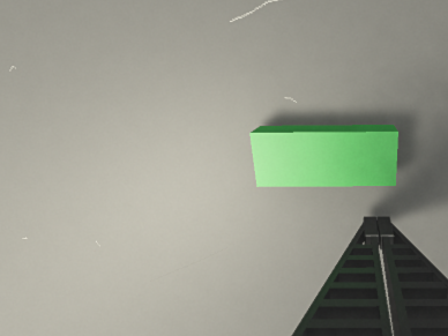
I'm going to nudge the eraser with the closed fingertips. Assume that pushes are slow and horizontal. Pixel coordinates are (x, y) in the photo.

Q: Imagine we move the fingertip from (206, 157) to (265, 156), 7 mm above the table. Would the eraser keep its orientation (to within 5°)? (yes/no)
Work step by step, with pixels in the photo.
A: In the photo, it goes mostly right.
The center of mass is at (326, 155).
The push's line passes through the center of mass.
Pushing right, through the center of mass, slides it with almost no turn.
Answer: yes
